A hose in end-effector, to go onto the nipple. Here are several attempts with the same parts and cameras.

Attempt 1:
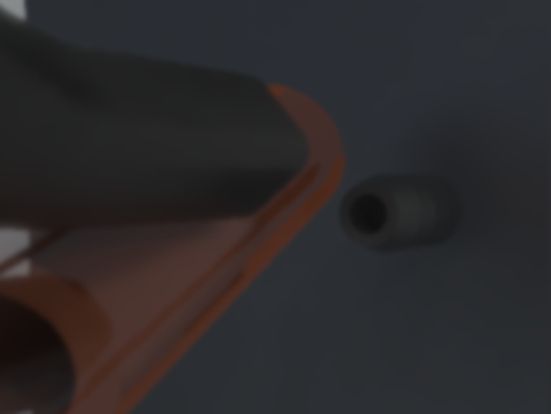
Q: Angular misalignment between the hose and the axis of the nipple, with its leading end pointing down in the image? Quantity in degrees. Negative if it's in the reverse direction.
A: -16
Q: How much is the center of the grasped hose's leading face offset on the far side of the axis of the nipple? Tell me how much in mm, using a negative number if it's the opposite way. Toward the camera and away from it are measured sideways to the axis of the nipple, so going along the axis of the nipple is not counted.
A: 5.9
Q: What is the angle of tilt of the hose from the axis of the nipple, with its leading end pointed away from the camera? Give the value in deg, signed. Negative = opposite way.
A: 12
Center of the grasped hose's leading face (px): (275, 152)
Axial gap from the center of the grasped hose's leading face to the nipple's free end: 5.7 mm

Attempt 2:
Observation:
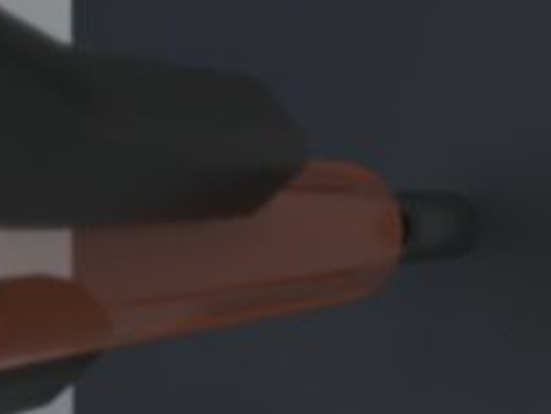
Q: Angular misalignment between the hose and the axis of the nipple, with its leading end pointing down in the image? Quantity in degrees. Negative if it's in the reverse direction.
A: 0
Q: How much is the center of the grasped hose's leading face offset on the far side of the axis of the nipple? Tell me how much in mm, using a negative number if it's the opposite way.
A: 0.1
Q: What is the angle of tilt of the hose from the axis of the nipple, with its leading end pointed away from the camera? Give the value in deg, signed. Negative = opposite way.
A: 0
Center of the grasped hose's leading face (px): (339, 231)
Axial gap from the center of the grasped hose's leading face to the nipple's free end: 10.5 mm

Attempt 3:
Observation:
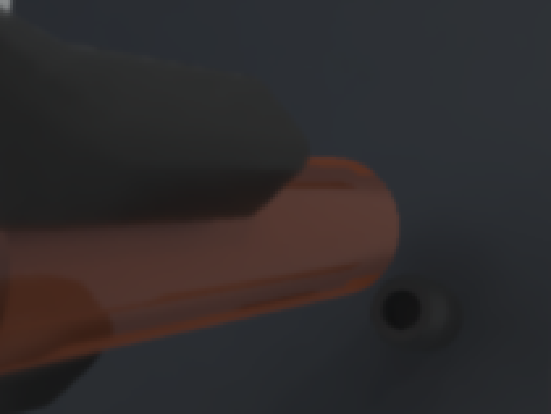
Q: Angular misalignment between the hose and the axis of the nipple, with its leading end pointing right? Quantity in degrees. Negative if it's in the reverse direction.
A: 12
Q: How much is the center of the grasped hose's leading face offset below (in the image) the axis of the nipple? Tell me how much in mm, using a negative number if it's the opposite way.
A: -6.9
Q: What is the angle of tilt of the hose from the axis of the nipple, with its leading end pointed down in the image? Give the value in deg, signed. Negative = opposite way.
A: -10
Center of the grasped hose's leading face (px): (335, 226)
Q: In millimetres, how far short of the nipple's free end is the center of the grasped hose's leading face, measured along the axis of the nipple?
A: Hard to tell when looking along the axis: about 6 to 17 mm. A look from the side would help.

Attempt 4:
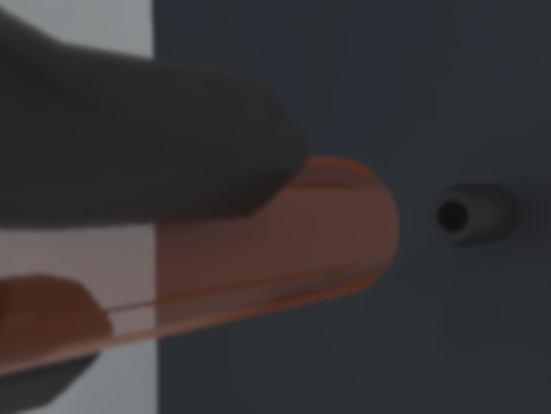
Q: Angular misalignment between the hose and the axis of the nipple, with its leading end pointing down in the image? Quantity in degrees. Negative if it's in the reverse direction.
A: 0
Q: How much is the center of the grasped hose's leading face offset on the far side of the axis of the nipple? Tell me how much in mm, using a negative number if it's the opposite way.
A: 0.0
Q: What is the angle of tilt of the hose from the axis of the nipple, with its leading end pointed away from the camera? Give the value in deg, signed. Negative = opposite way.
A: 0
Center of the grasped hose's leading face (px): (335, 226)
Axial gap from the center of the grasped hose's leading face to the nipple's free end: 27.8 mm

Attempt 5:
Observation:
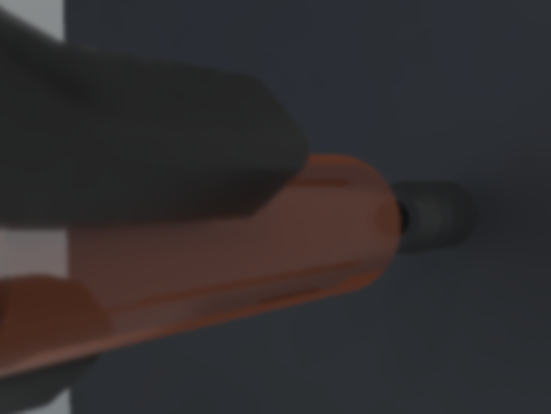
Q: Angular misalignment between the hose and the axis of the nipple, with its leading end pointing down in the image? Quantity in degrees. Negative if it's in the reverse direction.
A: -1
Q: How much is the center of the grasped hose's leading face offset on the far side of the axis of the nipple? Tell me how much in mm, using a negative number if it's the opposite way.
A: 0.0
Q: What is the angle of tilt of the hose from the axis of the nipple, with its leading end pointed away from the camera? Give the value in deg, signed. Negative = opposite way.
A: 0
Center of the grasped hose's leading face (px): (337, 223)
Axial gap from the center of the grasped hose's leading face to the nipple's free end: 11.2 mm

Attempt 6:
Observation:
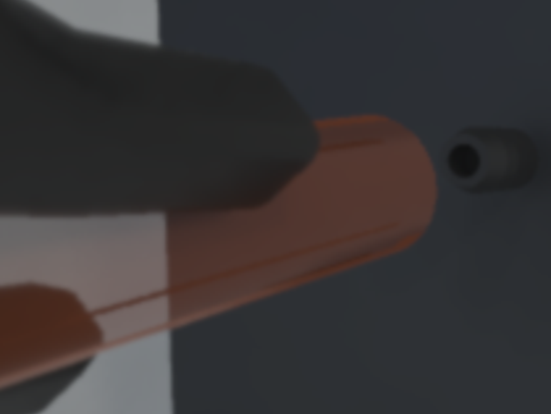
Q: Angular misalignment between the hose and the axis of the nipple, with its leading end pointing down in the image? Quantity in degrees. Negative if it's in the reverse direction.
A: -4
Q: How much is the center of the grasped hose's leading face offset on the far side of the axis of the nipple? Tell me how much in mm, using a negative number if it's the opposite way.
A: -1.3
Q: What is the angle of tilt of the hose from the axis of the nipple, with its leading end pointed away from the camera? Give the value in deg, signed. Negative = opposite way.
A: -5
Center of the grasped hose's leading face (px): (376, 185)
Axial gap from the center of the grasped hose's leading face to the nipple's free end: 22.7 mm

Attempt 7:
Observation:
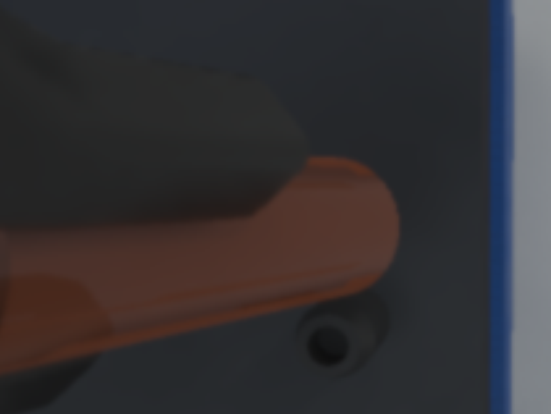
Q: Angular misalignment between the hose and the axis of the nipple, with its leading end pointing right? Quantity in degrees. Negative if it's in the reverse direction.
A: 17
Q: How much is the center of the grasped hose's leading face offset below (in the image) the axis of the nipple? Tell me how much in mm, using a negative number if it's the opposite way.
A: -11.4
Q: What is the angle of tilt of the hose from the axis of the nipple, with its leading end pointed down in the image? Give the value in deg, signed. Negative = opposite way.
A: 2
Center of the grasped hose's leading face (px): (335, 226)
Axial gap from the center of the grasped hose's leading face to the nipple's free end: 3.8 mm

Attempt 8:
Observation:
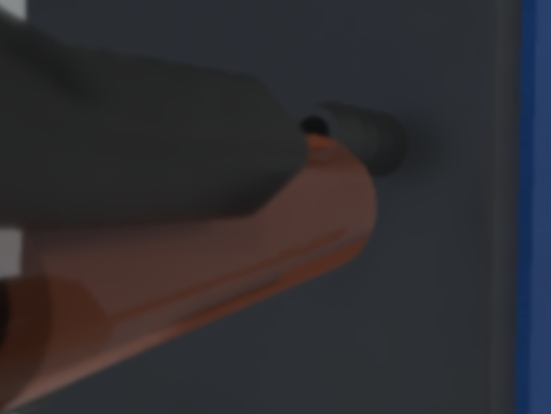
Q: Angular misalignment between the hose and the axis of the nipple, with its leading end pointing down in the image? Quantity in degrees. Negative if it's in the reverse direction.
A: -7
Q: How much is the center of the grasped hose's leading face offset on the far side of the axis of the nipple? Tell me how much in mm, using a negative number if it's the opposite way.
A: -7.8
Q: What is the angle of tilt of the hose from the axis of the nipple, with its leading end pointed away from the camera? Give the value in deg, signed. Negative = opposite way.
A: 8
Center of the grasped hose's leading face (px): (311, 203)
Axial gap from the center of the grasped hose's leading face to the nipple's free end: 12.3 mm
